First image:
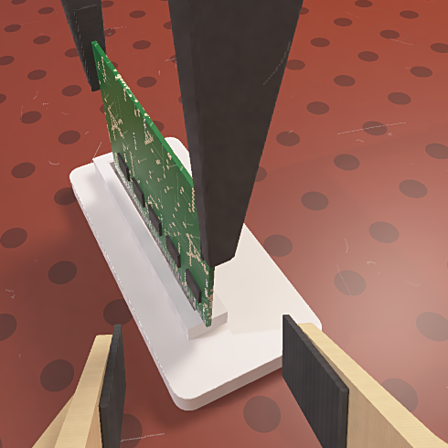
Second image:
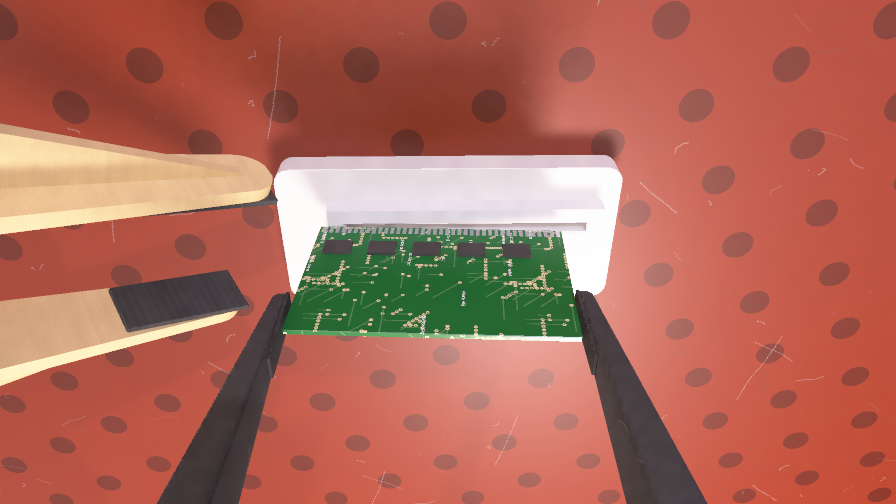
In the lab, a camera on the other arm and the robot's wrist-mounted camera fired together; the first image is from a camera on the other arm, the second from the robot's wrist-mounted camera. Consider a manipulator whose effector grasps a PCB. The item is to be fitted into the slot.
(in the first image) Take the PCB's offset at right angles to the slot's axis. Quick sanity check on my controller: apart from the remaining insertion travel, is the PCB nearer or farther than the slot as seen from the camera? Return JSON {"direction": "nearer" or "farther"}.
{"direction": "nearer"}
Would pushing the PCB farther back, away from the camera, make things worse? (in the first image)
No
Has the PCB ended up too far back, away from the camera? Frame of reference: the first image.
No
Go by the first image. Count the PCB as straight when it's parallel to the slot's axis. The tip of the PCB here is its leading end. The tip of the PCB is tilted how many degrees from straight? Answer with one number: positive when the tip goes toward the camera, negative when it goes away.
-3°
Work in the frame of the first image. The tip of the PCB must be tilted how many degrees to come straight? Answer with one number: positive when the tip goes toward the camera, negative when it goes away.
+3°
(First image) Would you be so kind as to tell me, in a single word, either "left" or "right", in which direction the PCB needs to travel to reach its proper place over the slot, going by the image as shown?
left
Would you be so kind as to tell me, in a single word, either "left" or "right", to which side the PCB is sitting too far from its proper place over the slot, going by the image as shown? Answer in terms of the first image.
right
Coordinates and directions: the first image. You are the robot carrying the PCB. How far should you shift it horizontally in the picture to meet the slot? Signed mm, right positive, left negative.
-1.8 mm
